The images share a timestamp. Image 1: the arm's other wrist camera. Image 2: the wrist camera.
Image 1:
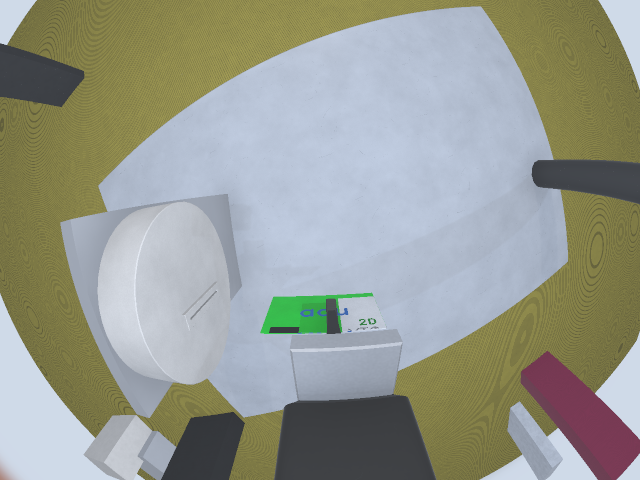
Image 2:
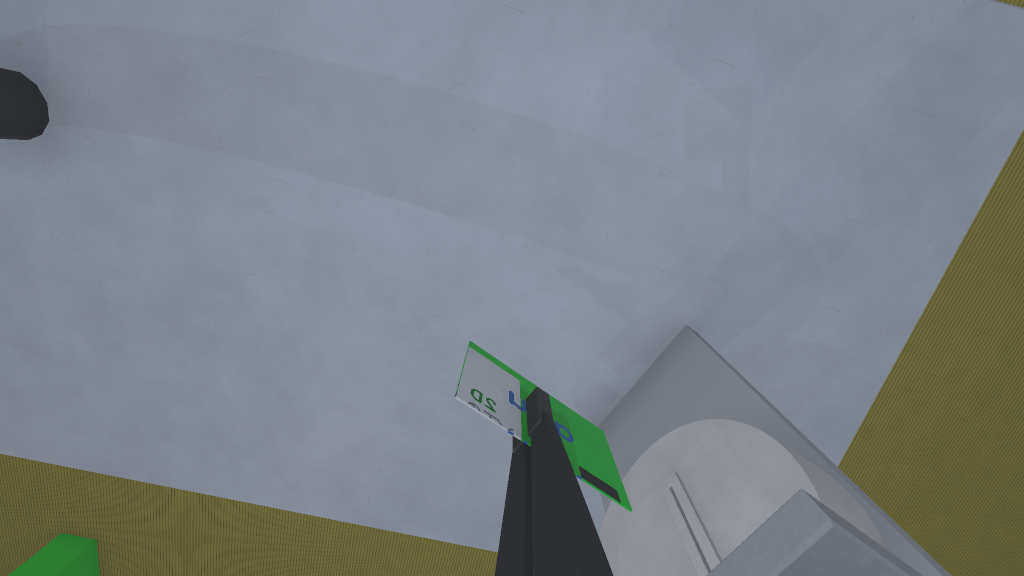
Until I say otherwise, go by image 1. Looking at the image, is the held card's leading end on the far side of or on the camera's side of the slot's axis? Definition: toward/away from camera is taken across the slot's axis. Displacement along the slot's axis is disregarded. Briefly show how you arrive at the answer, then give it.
Image 1: tip at (267, 313), slot at (205, 303)
Image 2: tip at (615, 466), slot at (688, 527)
Let g be the gap along the axis, d the offset away from image 1's camera, and s the offset downward in image 1
s ≈ 8.7 mm
In image 1 it looks 47.3 mm out along the axis: 0.88 g + 0.47 d - 0.01 s = 47.3
In image 2 it looks -6.8 mm across the axis (down is positive): -0.84 d - 0.54 s = -6.8
Solving: g = 52.5 mm, d = 2.5 mm
Final answer: Far side
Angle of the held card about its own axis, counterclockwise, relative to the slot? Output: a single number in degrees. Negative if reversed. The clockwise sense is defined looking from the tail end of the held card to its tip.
2
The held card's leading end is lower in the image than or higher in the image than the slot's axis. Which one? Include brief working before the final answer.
Tip at (267, 313), slot at (205, 303)
Gap along the axis ≈ 52.5 mm
Pushed straight in, it lands at (207, 313)
Its miss has a component of 10.5 px down in the image
Scale that way ≈ 1.2 px/mm
Offset = 10.5 / 1.2 = 8.8 mm
Final answer: Lower
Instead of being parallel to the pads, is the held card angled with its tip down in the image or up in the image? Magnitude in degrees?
0°
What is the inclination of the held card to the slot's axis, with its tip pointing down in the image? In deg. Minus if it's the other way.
-2
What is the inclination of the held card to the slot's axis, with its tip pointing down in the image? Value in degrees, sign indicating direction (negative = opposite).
-2
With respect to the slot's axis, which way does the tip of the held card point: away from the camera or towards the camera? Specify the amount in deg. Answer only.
1° towards
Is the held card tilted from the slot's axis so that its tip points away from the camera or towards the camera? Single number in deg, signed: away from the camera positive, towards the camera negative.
-1
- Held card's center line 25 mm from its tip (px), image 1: (299, 312)
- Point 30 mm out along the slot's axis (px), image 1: (238, 302)
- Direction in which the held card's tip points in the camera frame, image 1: [-1.00, 0.04, 0.01]
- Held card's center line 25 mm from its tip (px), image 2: (573, 438)
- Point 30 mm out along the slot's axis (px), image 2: (640, 499)
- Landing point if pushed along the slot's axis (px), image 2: (702, 518)
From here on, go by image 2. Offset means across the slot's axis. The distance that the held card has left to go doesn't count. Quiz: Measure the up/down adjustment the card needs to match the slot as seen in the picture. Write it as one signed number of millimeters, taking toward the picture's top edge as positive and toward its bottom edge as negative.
-6.9 mm
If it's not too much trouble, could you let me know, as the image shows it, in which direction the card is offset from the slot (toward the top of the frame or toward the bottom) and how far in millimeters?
Toward the top of the frame, 6.9 mm
